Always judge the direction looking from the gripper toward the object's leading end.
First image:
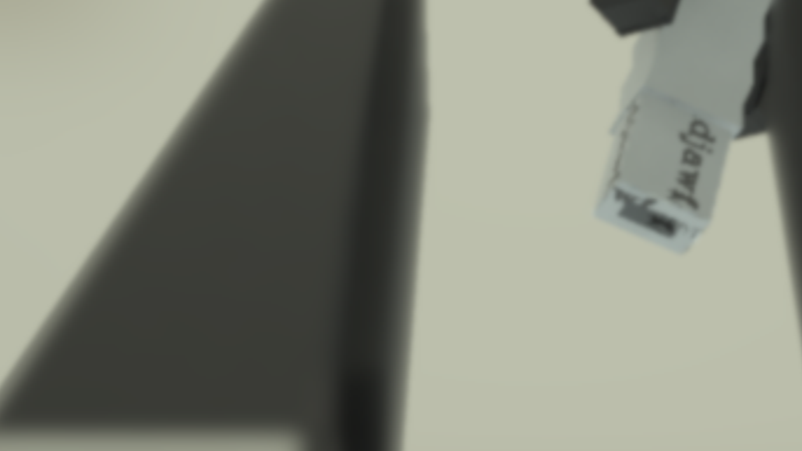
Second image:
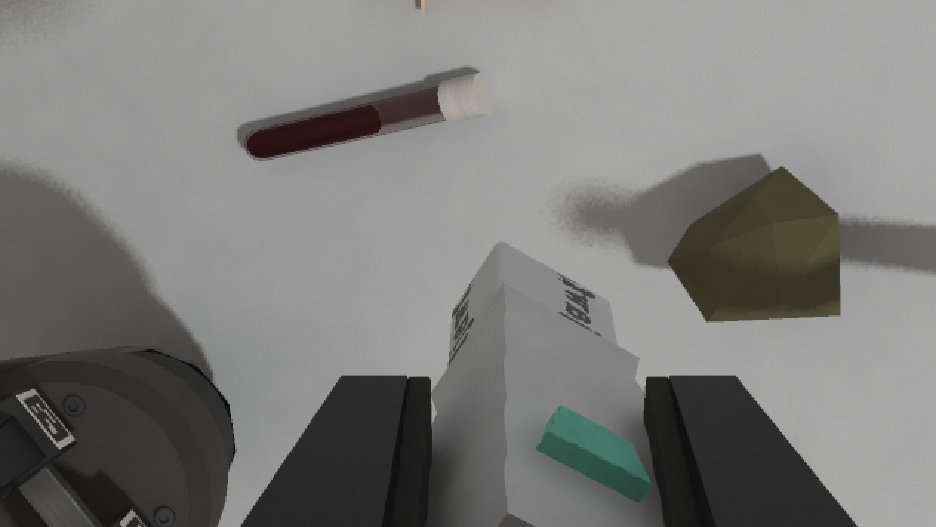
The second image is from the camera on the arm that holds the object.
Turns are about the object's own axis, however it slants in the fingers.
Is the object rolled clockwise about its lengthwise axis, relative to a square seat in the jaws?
yes
